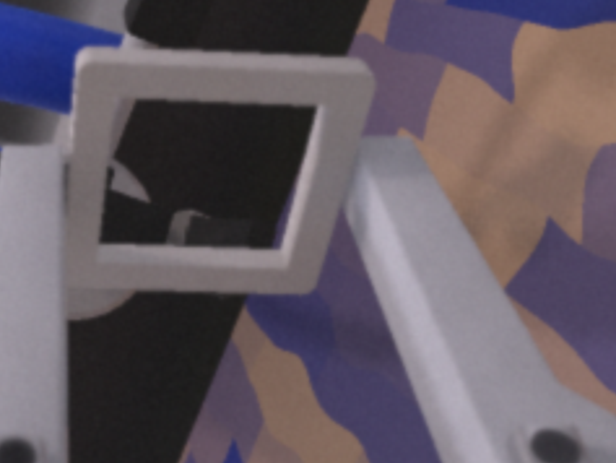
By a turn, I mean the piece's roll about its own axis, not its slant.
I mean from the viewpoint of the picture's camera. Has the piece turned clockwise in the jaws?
Yes
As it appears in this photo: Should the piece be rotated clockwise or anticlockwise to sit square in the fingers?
Anticlockwise
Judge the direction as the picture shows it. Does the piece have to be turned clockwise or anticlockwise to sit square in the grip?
Anticlockwise
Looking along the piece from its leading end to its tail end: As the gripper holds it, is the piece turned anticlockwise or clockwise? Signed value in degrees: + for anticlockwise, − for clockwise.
5.1
